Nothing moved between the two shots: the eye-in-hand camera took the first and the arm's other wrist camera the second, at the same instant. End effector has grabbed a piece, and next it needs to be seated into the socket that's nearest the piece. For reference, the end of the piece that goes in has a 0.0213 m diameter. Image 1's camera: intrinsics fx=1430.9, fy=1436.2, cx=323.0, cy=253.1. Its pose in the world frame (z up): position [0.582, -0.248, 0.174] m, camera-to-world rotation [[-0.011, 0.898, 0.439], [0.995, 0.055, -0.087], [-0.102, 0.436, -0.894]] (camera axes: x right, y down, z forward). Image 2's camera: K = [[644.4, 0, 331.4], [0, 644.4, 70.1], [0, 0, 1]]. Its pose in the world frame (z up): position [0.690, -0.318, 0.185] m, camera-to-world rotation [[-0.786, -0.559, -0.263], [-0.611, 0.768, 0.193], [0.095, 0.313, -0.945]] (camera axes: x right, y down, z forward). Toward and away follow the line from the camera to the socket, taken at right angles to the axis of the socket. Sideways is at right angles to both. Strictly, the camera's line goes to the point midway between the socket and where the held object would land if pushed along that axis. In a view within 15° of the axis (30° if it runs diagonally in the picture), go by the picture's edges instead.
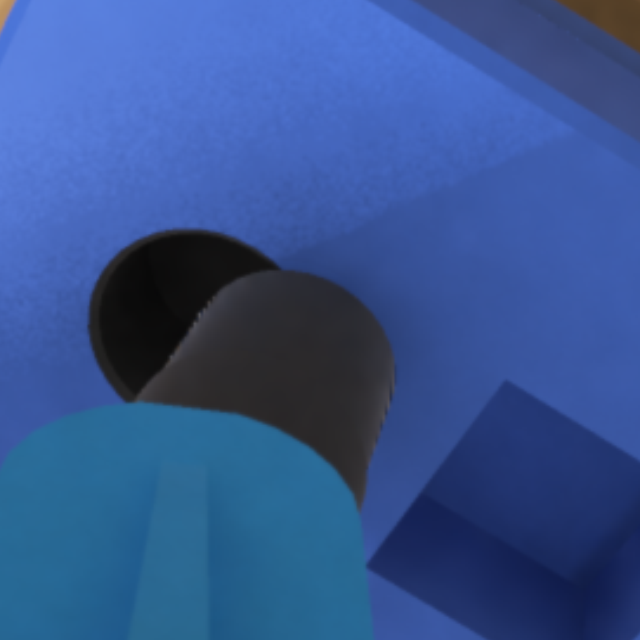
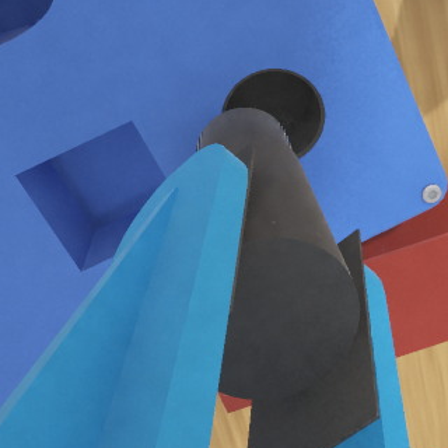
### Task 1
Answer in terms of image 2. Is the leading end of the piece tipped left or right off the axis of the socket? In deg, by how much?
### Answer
left, 1°
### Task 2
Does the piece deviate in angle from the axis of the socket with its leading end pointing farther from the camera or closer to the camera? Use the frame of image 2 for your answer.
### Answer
farther
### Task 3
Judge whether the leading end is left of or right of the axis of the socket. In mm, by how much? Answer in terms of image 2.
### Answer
left, 8.1 mm
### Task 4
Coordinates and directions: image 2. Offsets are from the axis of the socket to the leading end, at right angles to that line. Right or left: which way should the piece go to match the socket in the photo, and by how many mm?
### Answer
Right, 8.1 mm
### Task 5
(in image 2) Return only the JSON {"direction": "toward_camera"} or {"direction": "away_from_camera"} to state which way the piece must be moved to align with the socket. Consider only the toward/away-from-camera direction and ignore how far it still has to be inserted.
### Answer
{"direction": "toward_camera"}
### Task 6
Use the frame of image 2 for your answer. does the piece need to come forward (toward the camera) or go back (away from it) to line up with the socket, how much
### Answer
forward, 6.1 mm
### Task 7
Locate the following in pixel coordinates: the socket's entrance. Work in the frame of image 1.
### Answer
(199, 336)
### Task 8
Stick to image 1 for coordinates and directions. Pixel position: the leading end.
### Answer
(294, 361)
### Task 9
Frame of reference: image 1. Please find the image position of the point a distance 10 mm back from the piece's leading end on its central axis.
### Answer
(270, 409)
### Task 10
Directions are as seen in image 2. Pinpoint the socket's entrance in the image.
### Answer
(273, 118)
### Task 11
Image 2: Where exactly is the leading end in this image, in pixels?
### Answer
(243, 150)
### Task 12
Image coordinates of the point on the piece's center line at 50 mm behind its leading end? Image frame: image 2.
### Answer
(261, 264)
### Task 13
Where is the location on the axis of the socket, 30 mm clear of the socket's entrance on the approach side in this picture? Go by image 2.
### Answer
(288, 174)
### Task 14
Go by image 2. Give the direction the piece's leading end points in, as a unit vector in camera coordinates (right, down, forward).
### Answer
[-0.19, -0.24, 0.95]
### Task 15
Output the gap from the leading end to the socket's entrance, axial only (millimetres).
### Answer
0.5 mm
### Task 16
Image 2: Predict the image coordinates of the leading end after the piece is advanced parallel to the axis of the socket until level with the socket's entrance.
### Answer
(243, 149)
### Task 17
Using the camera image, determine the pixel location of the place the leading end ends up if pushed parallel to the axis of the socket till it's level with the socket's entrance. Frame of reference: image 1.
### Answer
(295, 358)
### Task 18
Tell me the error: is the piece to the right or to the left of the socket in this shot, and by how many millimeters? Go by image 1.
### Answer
To the right, 9.8 millimeters
